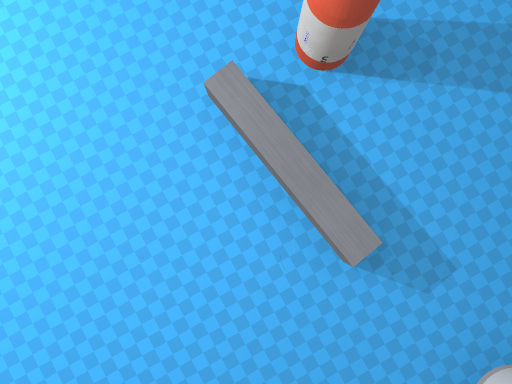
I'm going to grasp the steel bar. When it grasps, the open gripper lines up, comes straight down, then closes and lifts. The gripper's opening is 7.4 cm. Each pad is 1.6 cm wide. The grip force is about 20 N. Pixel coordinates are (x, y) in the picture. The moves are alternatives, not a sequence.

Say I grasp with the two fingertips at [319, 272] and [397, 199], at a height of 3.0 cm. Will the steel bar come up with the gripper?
No

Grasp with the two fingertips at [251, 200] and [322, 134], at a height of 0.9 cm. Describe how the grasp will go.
It's held firmly, and lifts cleanly.

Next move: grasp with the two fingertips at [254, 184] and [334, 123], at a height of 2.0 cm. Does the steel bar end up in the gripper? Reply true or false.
true

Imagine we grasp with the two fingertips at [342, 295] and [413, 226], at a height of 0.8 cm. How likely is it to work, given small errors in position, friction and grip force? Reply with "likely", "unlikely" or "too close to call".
unlikely

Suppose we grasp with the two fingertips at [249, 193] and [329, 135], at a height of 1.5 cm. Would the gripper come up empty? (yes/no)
no

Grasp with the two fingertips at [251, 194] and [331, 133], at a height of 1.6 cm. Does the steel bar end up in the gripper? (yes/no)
yes

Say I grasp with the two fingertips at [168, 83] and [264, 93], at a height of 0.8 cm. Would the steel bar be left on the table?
Yes.

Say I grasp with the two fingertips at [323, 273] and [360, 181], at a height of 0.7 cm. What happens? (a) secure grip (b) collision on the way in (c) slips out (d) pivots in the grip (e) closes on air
d

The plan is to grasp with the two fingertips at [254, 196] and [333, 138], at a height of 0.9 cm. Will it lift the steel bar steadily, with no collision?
Yes

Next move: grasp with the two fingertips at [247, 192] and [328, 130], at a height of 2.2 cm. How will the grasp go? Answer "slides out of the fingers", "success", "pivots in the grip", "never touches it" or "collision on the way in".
success
